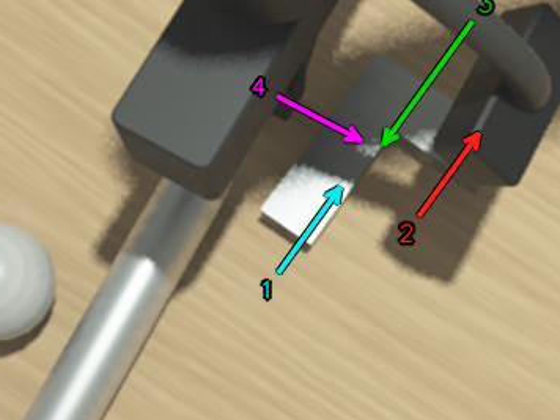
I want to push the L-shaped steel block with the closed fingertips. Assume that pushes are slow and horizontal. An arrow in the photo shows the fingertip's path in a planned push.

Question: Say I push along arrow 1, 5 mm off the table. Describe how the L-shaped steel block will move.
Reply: It slides along with almost no turn.
